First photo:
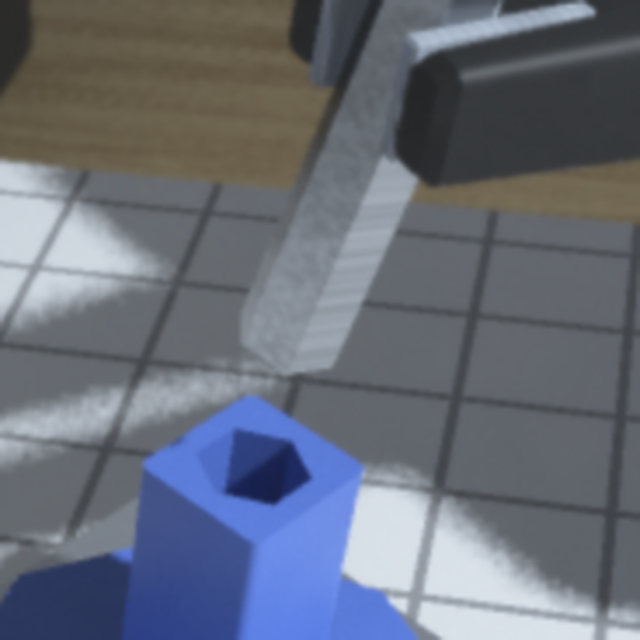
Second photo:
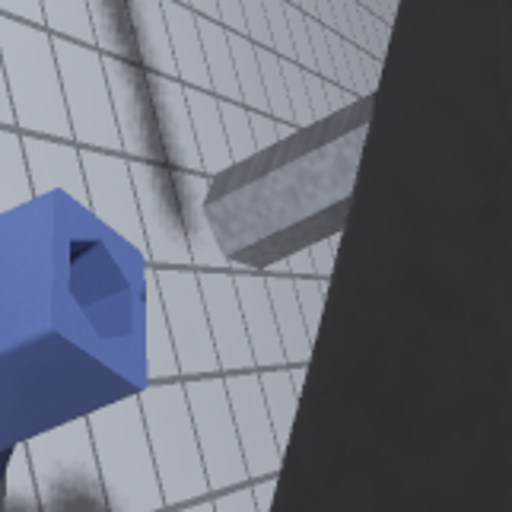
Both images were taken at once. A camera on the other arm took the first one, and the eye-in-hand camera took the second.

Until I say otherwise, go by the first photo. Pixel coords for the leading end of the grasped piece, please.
(287, 338)

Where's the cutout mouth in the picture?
(253, 466)

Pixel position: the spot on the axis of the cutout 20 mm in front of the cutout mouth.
(275, 336)

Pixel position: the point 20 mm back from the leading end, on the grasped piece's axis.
(344, 205)

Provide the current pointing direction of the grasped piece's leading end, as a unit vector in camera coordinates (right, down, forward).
[-0.25, 0.72, 0.65]

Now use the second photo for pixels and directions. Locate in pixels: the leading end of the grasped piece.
(237, 222)

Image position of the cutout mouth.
(101, 288)

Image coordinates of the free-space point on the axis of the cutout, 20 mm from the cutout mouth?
(240, 226)

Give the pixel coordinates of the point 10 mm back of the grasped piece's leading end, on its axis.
(302, 189)

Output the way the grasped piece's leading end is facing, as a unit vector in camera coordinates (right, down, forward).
[-0.82, 0.42, 0.39]

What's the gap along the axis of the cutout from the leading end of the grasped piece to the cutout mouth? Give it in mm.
20.4 mm

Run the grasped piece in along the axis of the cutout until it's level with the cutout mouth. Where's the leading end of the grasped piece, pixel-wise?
(94, 285)

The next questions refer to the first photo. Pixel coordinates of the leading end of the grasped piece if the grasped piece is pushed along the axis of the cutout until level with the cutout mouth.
(264, 470)

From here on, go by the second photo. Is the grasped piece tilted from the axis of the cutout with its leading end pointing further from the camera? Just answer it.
yes

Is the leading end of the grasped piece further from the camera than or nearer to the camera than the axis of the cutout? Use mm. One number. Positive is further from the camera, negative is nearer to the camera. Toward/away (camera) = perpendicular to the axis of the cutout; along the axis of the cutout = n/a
-1.3

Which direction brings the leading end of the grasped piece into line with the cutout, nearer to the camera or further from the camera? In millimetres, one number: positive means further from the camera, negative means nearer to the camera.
+1.3

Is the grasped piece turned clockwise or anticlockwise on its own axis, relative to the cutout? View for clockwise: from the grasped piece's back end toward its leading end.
clockwise

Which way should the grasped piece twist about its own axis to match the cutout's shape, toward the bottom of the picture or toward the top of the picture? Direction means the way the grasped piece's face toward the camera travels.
down

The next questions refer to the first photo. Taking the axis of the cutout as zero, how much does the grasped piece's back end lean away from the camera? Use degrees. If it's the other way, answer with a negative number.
-1.1

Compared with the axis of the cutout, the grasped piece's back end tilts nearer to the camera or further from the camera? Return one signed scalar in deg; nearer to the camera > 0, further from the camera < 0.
+1.1

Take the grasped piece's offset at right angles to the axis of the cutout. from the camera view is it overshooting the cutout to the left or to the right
to the right
